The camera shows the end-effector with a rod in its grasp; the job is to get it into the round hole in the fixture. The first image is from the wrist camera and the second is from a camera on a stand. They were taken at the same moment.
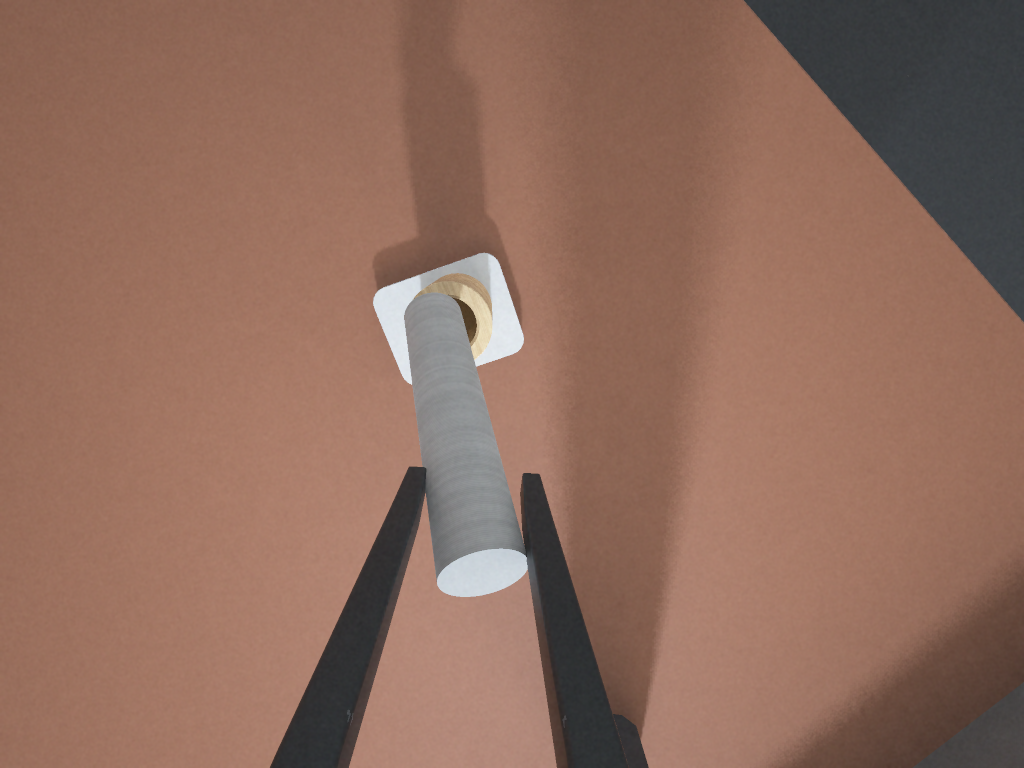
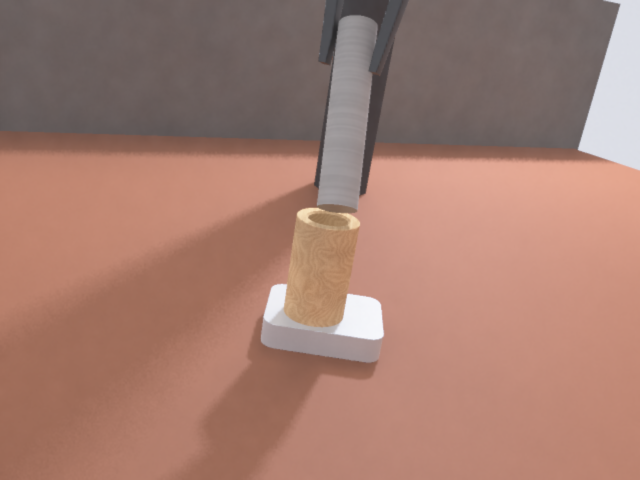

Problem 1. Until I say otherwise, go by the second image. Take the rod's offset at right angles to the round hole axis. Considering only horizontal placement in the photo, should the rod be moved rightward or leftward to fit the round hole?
It should be moved leftward.
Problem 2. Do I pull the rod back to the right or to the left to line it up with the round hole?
left
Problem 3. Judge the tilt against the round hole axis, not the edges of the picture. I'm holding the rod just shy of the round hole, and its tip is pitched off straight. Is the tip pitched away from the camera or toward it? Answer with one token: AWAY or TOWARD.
TOWARD
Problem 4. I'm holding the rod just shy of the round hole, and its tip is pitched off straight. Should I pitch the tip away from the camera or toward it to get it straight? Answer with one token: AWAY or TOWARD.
AWAY
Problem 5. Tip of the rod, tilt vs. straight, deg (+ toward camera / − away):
29°
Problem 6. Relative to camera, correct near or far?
Far
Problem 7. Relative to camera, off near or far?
Near
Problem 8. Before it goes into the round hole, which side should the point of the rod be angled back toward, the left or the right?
It should be angled back toward the left.
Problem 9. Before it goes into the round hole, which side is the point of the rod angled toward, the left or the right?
It's angled toward the right.
